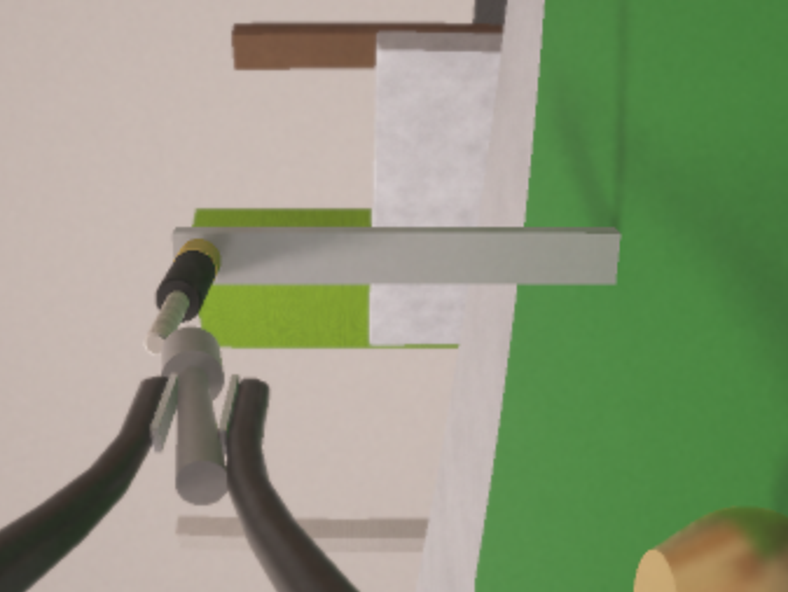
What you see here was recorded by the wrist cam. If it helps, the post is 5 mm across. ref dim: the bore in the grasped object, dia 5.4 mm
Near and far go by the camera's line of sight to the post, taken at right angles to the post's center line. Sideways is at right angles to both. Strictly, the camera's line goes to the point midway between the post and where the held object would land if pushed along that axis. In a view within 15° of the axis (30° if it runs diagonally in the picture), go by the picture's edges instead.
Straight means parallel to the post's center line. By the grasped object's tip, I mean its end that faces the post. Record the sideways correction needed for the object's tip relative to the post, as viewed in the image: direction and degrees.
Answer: Right, 11°

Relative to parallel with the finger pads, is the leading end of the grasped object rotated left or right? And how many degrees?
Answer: left, 12 deg

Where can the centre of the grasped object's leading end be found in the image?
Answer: (190, 353)

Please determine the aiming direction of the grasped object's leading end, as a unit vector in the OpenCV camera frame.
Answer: [-0.21, -0.32, 0.93]

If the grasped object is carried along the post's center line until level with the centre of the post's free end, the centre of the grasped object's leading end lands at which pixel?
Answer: (193, 346)

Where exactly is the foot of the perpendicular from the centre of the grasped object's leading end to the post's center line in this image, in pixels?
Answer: (152, 351)
